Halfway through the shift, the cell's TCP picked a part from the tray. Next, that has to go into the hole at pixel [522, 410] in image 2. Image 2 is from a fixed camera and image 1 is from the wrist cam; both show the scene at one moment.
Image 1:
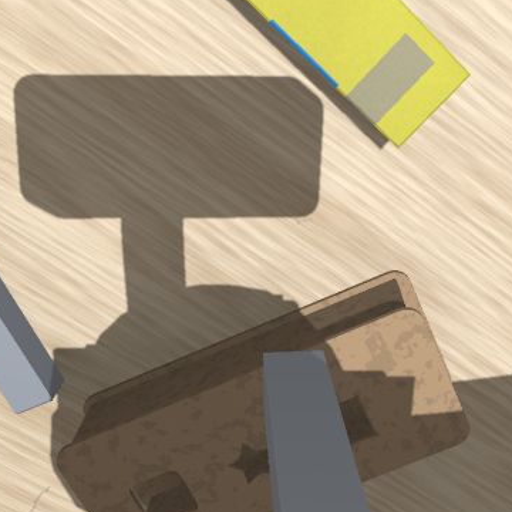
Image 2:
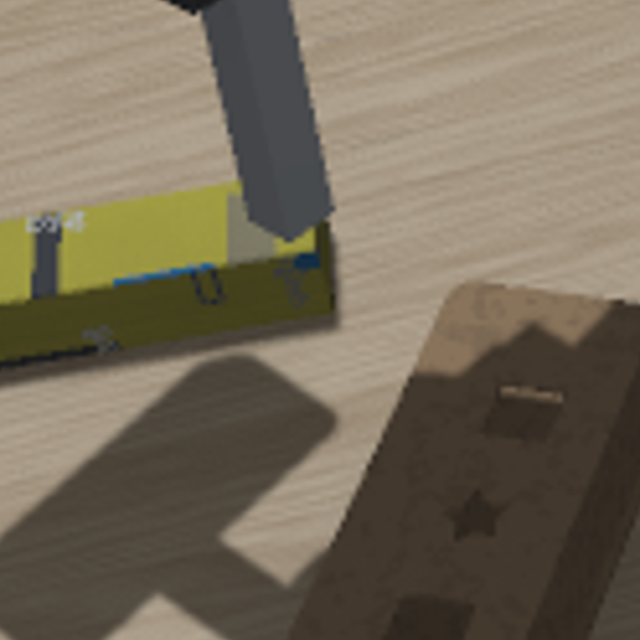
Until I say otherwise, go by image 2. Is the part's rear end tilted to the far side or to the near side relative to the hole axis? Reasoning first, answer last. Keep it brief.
Tip at [292, 219]
30 mm back along its center line: [264, 91]
If it were straight, that would be at [256, 102]
The difference has a component of 9.2 px to the far side
At about 3.71 px/mm, that's 9.2 / 3.71 = 2.5 mm
Its rear end leans asin(2.5 / 30) = 5° that way, so its tip points to the near side
Final answer: far side
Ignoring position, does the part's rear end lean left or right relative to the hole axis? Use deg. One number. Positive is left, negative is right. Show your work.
Tip at [292, 219]
30 mm back along its center line: [264, 91]
If it were straight, that would be at [256, 102]
The difference has a component of 9.8 px right
At about 5.66 px/mm, that's 9.8 / 5.66 = 1.7 mm
Its rear end leans asin(1.7 / 30) = 3° that way, so its tip points left
Final answer: -3
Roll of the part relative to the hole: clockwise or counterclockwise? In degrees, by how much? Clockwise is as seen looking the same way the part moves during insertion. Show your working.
Across its tip, its midline runs from [272, 233] to [312, 204]
Matched to the hole, that would run from [282, 236] to [302, 201]
So it's rolled about 25° clockwise
Final answer: clockwise, 25 degrees
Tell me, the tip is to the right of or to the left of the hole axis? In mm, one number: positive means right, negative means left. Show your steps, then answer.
Tip at [292, 219], hole at [522, 410]
Gap along the axis ≈ 41.4 mm
Pushed straight in, it lands at [338, 369]
Its miss has a component of 165.6 px left
Scale that way ≈ 5.3 px/mm
Offset = 165.6 / 5.3 = 31.2 mm
Final answer: -31.2
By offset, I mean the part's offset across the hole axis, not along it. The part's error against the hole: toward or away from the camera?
Away
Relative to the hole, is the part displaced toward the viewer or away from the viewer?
Away from the viewer
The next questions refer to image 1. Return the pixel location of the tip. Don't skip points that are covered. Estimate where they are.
[292, 376]
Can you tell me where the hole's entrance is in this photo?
[344, 426]
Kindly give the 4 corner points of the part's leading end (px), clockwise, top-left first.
[266, 354], [318, 352], [317, 398], [267, 401]
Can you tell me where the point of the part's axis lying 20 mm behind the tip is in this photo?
[302, 429]
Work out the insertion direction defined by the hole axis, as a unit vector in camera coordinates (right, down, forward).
[-0.07, -0.36, 0.93]
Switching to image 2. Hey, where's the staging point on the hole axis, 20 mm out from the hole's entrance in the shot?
[503, 338]
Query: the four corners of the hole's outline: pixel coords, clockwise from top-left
[501, 380], [565, 389], [543, 440], [479, 431]
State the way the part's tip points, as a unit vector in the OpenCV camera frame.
[0.08, 0.78, 0.62]
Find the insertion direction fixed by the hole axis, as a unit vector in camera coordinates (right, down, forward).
[0.12, 0.71, 0.69]
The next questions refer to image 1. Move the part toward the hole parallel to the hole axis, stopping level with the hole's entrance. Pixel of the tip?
[295, 295]
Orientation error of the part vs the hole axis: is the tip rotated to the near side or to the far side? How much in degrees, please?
far side, 2 degrees
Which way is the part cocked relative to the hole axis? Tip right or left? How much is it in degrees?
left, 6 degrees
